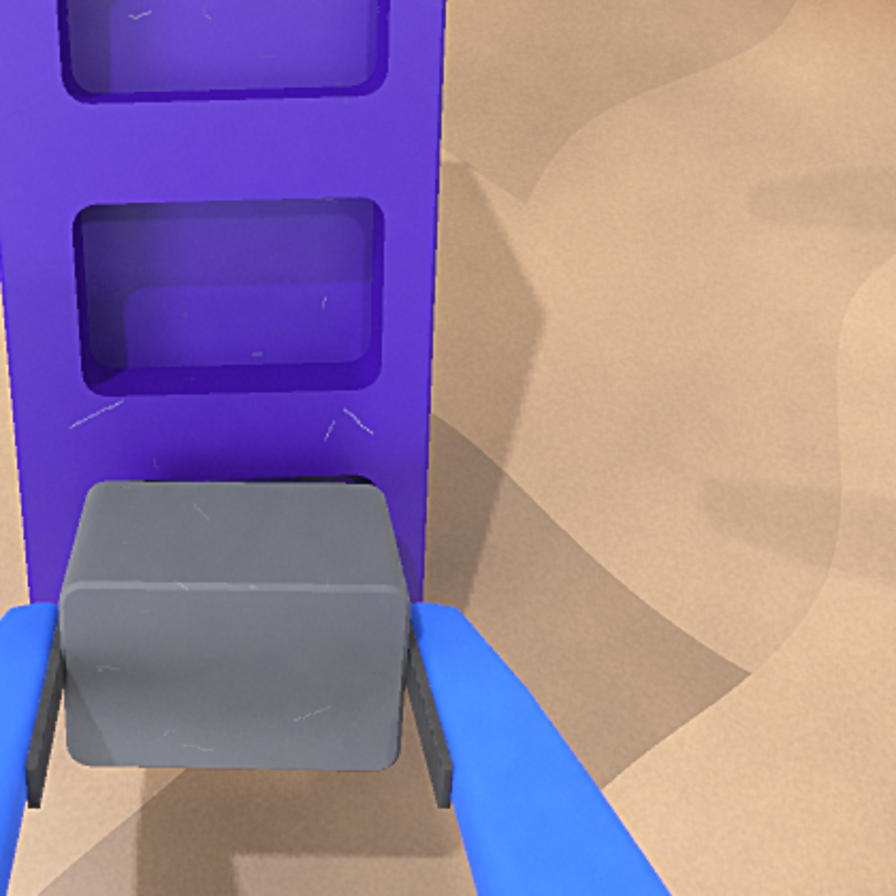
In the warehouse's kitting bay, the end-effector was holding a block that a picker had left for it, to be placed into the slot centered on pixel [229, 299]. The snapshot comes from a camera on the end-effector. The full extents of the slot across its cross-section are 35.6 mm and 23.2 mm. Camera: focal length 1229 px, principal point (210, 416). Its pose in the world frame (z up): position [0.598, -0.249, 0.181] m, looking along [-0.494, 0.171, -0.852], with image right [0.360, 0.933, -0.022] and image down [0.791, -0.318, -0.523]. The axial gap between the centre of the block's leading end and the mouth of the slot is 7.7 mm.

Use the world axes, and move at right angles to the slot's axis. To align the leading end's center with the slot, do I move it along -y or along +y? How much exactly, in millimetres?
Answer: +y, 7 mm
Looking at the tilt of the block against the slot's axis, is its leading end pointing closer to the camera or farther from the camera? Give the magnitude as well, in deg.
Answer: Closer, 1.5°
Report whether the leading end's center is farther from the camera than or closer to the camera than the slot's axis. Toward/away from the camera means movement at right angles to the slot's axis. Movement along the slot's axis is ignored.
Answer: Farther
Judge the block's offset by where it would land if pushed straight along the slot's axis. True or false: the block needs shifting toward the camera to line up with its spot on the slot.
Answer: True
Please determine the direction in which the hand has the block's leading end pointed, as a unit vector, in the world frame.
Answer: [-0.75, 0.30, -0.59]
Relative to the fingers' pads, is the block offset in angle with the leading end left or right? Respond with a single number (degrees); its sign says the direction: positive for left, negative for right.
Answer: -1.5
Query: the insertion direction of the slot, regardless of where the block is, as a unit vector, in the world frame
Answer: [-0.74, 0.27, -0.61]
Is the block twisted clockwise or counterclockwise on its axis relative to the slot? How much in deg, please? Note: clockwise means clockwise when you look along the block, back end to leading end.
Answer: Clockwise, 1.6°
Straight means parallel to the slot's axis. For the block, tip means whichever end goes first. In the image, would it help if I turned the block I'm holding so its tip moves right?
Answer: No
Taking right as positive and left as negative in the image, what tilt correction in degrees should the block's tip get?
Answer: -1.5°
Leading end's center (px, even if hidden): (235, 565)
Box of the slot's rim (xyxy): [70, 196, 385, 397]
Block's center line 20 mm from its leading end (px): (233, 660)
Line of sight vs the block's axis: 29.4°
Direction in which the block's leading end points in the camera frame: [0.03, -0.38, 0.92]
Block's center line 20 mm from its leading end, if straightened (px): (238, 656)
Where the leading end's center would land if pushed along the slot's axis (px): (233, 536)
